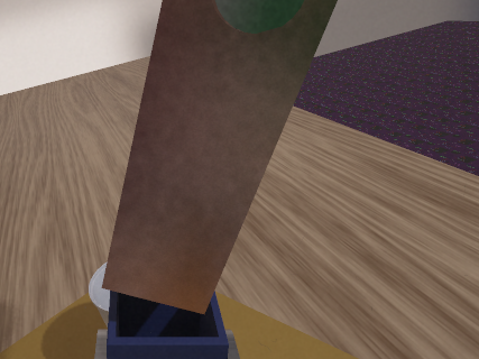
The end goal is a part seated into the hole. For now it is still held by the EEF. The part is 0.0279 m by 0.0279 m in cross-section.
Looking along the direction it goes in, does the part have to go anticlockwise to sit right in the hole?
Yes
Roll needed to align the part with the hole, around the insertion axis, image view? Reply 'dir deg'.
ccw 8.5
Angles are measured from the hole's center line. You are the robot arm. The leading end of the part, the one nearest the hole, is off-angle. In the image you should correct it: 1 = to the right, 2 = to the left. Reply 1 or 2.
1
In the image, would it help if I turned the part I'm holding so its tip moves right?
Yes
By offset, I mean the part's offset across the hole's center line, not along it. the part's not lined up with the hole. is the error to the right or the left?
to the left
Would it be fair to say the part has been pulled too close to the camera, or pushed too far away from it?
pushed
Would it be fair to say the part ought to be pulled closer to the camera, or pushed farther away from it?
pulled
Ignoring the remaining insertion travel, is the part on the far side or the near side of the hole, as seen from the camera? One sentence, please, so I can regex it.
It is on the far side.
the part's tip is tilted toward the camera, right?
no
